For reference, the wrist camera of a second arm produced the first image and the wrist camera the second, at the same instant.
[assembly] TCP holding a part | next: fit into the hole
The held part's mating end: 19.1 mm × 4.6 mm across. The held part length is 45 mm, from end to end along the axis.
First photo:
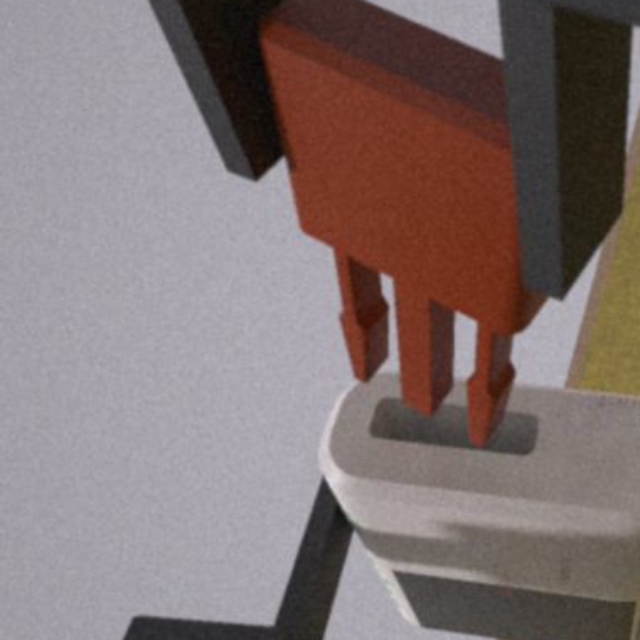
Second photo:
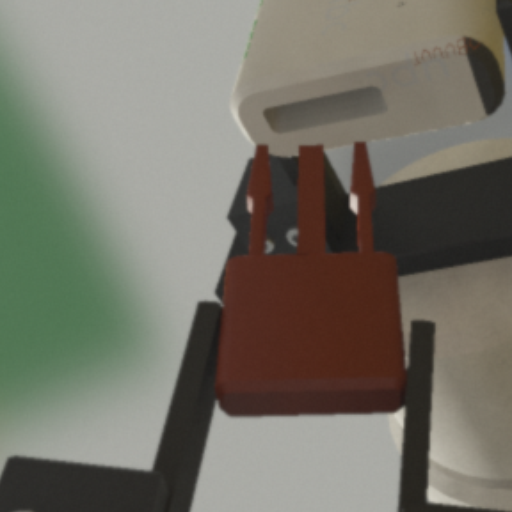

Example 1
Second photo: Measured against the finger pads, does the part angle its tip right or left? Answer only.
Left
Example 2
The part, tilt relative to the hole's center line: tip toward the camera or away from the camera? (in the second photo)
Away
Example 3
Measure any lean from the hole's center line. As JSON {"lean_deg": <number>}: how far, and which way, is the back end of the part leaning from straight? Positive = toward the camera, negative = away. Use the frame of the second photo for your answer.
{"lean_deg": 4}
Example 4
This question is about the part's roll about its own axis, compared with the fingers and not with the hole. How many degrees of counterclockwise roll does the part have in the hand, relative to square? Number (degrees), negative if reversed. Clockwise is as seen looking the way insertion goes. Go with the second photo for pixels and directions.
0
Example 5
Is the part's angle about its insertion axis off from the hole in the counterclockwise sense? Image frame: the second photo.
No.
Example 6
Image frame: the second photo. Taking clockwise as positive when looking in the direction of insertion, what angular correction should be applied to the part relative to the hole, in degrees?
-20°
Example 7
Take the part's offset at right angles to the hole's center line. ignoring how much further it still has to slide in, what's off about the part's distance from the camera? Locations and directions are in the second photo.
it's too far
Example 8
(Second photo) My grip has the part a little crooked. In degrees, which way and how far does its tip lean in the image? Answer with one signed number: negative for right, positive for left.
7°
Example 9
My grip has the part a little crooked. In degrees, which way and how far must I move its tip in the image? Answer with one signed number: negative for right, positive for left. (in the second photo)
-7°
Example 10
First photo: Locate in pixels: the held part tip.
(428, 396)
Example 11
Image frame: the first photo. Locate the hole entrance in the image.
(453, 425)
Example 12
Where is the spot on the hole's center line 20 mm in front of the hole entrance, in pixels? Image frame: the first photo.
(428, 323)
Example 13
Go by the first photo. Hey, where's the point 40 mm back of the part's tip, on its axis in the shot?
(420, 107)
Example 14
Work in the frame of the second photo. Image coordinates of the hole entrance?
(324, 110)
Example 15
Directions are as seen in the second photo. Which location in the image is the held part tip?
(311, 153)
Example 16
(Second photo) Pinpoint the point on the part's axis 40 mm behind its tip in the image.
(312, 371)
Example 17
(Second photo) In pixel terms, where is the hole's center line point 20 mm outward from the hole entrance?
(307, 202)
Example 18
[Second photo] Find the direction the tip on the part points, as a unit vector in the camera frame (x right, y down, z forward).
[-0.01, -0.70, 0.71]
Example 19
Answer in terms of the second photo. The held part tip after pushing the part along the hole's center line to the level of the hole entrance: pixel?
(318, 118)
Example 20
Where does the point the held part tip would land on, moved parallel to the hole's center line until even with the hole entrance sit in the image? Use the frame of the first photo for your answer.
(438, 433)
